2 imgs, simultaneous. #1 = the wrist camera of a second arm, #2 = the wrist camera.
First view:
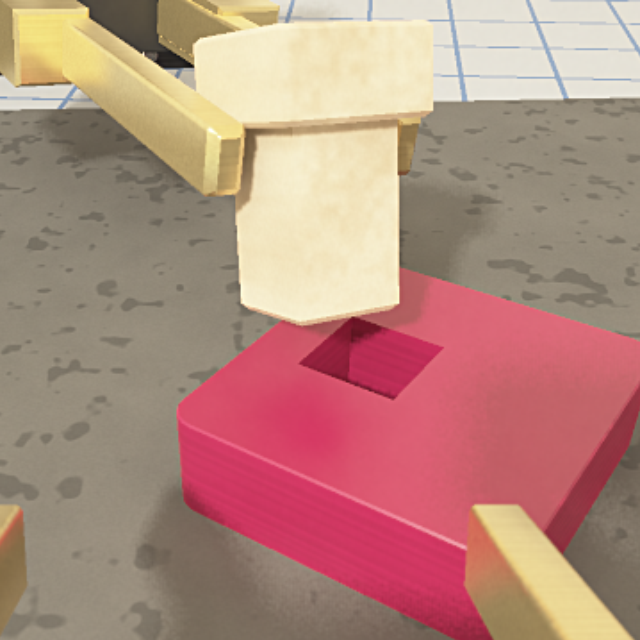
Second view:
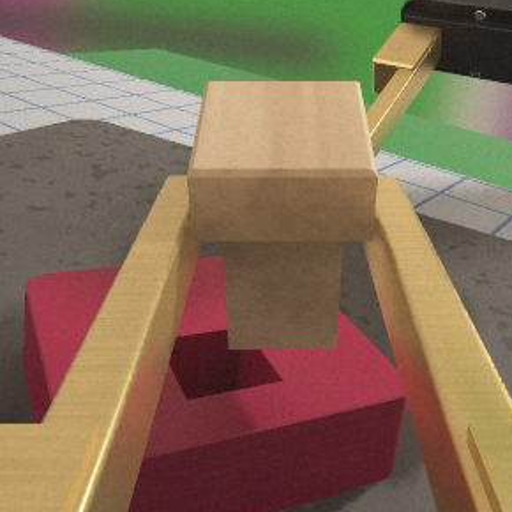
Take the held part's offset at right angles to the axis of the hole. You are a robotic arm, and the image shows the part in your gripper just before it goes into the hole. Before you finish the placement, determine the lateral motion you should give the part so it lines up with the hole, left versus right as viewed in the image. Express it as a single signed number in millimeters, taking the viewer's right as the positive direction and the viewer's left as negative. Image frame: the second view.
-13.2 mm
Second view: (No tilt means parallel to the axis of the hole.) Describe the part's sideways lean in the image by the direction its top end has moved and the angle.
Left, 6.5°
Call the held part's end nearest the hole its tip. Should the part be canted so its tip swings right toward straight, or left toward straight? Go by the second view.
Left
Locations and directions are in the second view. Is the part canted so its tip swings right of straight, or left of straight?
Right
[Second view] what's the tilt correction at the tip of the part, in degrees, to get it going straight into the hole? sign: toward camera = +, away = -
+18.8°
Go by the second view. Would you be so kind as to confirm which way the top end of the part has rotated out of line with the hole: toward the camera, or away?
Toward
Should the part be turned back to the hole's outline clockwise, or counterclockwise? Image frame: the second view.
counterclockwise
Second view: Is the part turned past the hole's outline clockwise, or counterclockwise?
clockwise
